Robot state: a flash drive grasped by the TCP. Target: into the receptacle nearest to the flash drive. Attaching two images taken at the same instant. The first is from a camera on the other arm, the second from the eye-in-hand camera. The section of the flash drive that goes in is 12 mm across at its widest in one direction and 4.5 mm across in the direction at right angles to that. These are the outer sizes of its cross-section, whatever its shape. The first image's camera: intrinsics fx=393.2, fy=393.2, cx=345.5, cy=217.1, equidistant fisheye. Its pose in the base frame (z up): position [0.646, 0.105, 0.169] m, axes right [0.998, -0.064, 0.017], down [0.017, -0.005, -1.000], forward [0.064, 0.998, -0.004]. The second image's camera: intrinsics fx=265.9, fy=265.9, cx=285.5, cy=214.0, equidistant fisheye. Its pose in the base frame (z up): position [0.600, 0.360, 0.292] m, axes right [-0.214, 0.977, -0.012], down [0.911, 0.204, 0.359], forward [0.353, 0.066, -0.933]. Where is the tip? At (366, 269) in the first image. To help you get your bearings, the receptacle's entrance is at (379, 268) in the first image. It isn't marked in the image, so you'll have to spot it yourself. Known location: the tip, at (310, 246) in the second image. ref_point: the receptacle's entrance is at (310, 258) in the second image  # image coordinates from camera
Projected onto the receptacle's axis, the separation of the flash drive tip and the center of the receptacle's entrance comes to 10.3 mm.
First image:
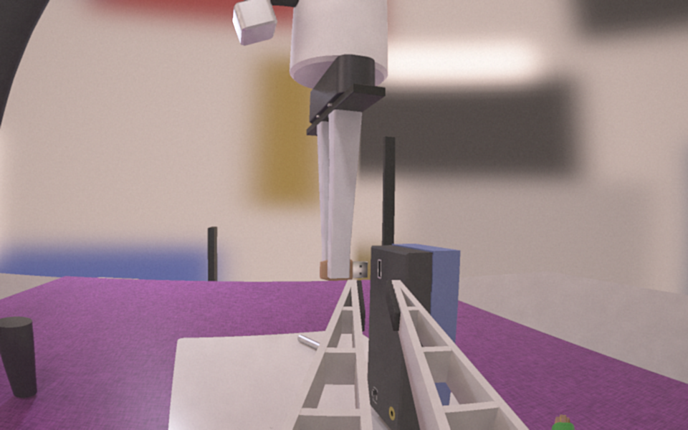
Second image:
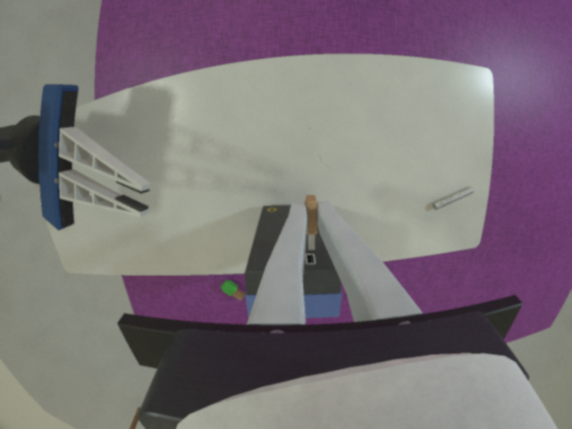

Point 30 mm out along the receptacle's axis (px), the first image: (341, 270)
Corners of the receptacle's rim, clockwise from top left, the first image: (378, 260), (381, 261), (380, 277), (378, 276)
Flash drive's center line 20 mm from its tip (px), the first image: (340, 269)
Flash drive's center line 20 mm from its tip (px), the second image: (310, 219)
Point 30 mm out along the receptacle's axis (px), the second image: (310, 219)
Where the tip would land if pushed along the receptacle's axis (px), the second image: (310, 258)
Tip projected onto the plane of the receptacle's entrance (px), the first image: (379, 268)
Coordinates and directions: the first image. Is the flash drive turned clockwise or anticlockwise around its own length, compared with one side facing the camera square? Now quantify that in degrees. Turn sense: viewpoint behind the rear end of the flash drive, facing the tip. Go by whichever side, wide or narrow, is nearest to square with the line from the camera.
Hard to tell from this view: probably between 21 degrees clockwise and 8 degrees anticlockwise. A closer look or another angle would help.
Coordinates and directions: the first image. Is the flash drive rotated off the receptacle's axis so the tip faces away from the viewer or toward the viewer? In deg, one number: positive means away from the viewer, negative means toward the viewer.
0
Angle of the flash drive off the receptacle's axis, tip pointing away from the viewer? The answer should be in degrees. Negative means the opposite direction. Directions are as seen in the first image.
0
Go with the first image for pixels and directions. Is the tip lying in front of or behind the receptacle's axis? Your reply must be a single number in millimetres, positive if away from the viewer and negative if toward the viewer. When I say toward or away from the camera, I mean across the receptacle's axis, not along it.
0
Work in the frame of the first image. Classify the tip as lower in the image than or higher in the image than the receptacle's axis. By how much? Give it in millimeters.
0 mm
